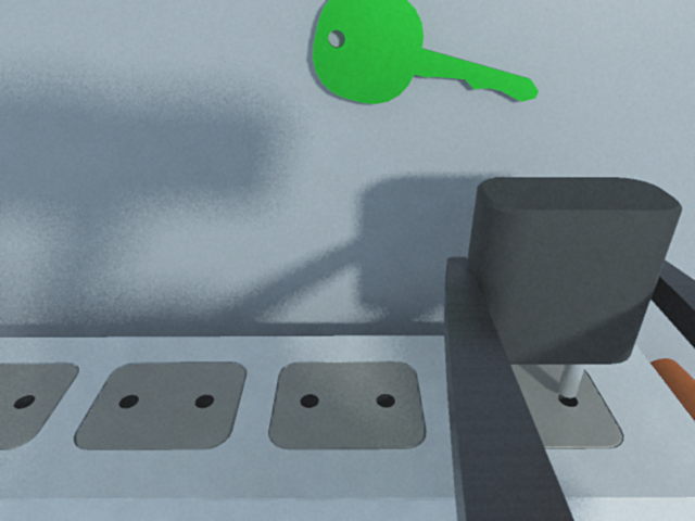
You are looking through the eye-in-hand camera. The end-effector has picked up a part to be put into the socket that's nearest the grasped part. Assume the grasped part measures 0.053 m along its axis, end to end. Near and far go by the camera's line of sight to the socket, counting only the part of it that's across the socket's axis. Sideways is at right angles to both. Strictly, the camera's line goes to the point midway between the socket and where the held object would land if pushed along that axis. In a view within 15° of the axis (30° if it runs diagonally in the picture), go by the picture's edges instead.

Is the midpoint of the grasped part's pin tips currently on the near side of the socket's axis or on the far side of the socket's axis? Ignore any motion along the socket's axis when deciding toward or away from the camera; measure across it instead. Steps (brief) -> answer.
Tip at x=528, y=392, socket at x=529, y=400
Gap along the axis ≈ 1.2 mm
Pushed straight in, it lands at x=527, y=396
Its miss has a component of 3.3 px to the far side
Scale that way ≈ 2.73 px/mm
Offset = 3.3 / 2.73 = 1.2 mm
Answer: far side
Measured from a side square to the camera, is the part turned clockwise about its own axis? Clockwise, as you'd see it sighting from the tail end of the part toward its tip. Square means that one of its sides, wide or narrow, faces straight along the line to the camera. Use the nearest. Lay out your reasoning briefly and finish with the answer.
Across its tip, its midline runs from x=482, y=392 to x=575, y=392
Square to the camera, that would run from x=482, y=378 to x=578, y=407
So it's rolled about 25° counterclockwise
Answer: no
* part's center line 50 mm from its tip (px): x=572, y=208
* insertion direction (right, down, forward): [0.01, 0.87, 0.50]
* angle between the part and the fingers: 91°
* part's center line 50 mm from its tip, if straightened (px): x=570, y=208
